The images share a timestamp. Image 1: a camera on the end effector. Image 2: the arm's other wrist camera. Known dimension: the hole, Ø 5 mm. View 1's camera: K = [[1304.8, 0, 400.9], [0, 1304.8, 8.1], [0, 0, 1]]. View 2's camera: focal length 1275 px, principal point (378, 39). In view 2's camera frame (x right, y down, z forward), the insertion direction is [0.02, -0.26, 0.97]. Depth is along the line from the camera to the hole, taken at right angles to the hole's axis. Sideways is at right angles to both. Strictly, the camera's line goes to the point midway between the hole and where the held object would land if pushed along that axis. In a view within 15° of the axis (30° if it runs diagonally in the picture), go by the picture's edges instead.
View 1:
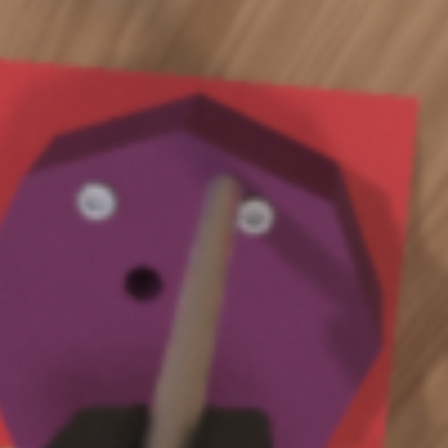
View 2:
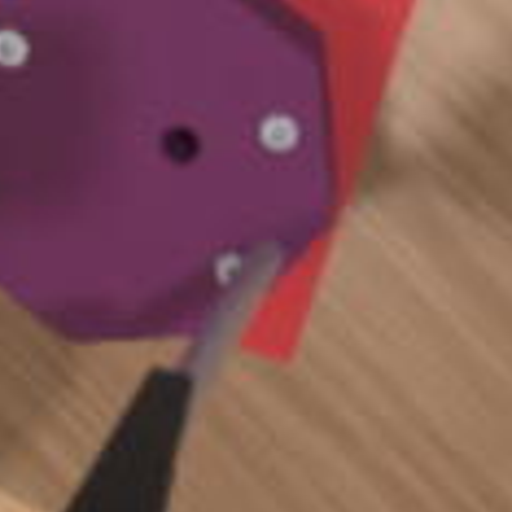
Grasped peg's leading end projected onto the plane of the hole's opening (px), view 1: (226, 186)
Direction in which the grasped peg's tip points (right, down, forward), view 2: [0.15, -0.25, 0.96]
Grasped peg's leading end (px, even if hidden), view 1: (225, 190)
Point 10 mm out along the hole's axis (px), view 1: (127, 322)
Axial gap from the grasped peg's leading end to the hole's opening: 1 mm
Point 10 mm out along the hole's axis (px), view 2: (165, 174)
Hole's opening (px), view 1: (143, 285)
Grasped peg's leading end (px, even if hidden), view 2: (266, 252)
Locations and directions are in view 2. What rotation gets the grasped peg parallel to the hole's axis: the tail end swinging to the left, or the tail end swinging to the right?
Right
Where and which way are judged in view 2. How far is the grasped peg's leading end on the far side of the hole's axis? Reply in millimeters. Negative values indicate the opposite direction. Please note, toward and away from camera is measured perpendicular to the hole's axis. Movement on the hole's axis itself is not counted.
9
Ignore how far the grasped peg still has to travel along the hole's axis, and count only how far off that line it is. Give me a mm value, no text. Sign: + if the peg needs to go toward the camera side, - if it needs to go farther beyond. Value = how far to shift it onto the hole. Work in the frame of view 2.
9
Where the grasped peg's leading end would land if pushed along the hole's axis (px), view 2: (267, 248)
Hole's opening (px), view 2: (179, 146)
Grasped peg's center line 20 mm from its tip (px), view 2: (225, 323)
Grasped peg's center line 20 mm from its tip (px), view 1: (205, 278)
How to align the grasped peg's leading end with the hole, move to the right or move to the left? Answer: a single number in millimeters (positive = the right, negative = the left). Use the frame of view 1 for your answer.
-5
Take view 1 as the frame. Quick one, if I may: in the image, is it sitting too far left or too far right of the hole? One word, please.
right
